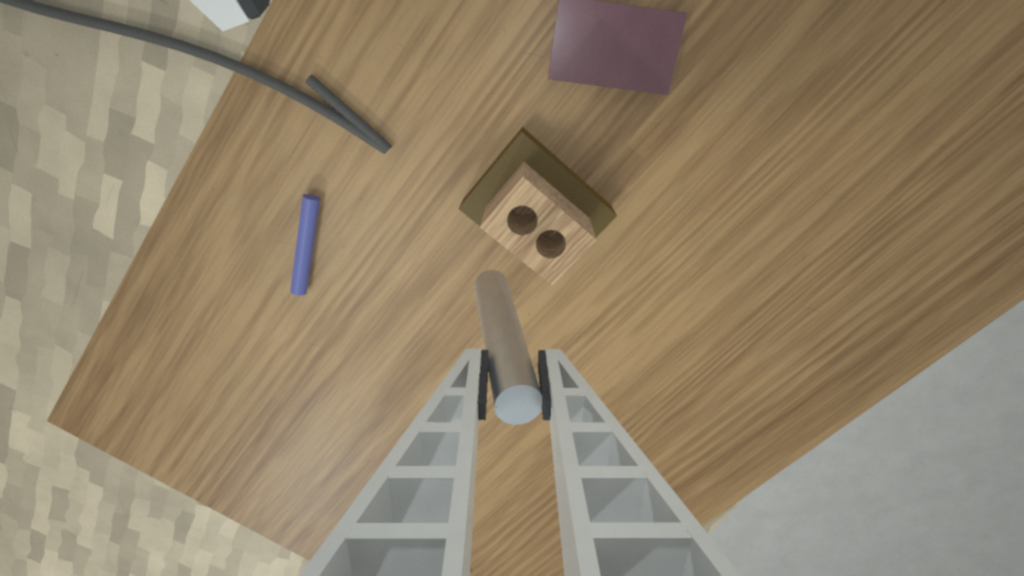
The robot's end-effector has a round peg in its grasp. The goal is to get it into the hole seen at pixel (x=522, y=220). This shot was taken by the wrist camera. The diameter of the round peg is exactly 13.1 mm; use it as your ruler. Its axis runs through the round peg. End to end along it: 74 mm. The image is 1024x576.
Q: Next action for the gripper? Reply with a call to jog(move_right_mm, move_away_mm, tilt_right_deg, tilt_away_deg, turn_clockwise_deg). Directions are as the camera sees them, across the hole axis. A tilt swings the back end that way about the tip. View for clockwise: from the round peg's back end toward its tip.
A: jog(9.7, -16.4, -10, 0, 0)
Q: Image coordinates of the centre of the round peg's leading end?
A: [491, 285]
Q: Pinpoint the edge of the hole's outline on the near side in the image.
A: [524, 205]
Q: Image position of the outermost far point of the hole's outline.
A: [520, 235]
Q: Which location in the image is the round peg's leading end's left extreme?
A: [474, 284]
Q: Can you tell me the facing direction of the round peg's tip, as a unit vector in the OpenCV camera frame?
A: [-0.14, -0.43, 0.89]
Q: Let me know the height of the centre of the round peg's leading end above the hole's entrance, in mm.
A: 36.4 mm
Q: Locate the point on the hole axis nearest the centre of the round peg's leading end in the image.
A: [520, 249]
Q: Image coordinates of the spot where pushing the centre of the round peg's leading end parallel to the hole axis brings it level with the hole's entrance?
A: [496, 252]
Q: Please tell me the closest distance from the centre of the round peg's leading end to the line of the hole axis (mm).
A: 19.1 mm
